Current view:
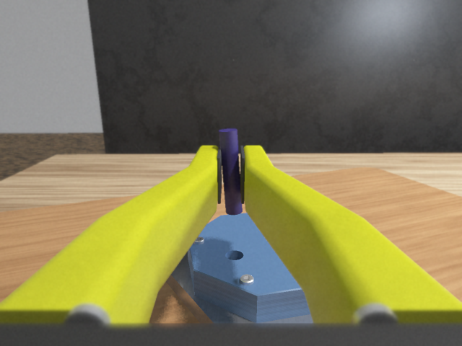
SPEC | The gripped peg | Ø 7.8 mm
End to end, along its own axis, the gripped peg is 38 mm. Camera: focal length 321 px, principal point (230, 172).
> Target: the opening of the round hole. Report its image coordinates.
(234, 255)
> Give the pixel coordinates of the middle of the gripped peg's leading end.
(234, 211)
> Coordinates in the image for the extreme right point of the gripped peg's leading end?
(242, 211)
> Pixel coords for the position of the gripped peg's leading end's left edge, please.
(225, 212)
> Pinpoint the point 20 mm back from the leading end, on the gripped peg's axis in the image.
(230, 170)
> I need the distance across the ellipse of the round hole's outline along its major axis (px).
18 px
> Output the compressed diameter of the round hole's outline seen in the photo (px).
10 px
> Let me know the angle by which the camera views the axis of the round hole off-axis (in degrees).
59°
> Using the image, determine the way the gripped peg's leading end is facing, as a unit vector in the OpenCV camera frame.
[0.07, 0.95, 0.29]
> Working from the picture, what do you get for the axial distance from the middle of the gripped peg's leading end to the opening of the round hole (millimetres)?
23.5 mm
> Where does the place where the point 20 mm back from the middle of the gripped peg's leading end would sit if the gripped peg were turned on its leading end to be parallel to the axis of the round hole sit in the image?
(234, 170)
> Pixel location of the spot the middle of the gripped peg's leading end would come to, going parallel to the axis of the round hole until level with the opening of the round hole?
(234, 256)
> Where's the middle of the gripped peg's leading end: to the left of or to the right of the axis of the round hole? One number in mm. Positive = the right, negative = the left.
-0.2
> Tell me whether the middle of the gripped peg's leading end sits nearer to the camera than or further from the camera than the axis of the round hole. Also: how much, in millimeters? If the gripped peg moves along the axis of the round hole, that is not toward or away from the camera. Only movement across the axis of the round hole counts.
Nearer, 0.8 mm
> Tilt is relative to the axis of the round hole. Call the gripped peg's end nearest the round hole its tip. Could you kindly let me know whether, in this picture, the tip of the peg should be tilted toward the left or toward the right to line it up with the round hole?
The tip should be tilted toward the left.
